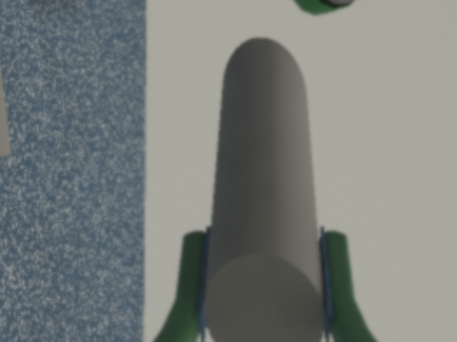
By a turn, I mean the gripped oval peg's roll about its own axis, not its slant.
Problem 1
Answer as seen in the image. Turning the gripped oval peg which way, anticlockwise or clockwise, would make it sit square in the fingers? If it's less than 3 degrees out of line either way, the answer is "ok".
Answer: clockwise
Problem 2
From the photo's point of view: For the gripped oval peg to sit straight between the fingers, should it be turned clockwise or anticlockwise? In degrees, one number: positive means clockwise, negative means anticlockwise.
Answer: +6
